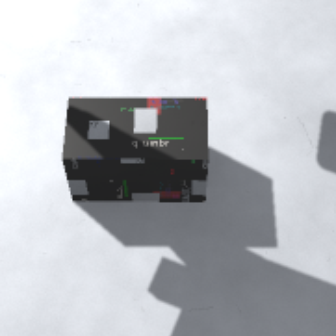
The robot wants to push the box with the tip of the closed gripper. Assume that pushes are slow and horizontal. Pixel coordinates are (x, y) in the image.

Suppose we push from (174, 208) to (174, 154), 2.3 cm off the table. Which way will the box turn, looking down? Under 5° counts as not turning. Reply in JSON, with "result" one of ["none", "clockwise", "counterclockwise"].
{"result": "counterclockwise"}

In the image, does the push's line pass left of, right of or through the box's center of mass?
Right of it

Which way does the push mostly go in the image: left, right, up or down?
up
